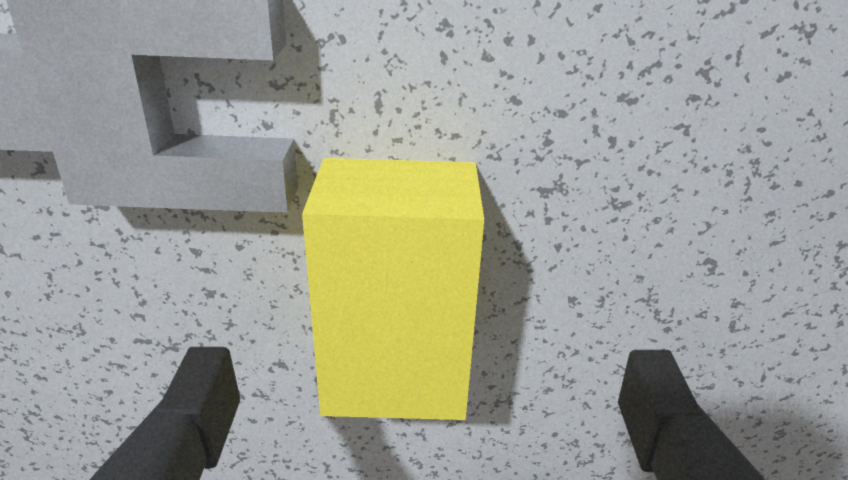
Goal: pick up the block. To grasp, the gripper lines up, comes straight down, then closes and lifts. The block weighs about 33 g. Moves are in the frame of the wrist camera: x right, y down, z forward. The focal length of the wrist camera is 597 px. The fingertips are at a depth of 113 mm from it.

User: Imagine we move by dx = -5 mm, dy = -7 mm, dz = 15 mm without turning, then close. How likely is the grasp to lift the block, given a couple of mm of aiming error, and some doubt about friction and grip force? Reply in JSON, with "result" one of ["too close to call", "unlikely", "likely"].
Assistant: {"result": "likely"}

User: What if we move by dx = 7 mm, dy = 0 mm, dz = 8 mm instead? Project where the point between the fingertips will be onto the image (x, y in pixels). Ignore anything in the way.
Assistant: [463, 366]

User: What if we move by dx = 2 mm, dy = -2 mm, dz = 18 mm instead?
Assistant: [437, 347]
